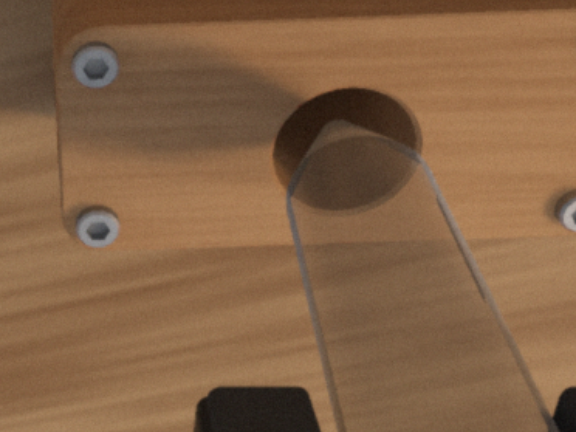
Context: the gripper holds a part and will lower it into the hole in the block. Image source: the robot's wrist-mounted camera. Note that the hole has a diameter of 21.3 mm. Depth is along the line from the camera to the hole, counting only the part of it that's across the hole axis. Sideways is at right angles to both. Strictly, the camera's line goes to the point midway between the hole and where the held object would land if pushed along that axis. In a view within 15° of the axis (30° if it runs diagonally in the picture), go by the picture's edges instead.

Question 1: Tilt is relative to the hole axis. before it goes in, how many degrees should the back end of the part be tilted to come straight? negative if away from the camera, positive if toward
-3°
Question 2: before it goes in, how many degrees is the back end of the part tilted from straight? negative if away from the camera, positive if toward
+3°
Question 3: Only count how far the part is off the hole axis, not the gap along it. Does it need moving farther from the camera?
Yes.
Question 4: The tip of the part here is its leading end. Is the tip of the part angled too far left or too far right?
Too far right
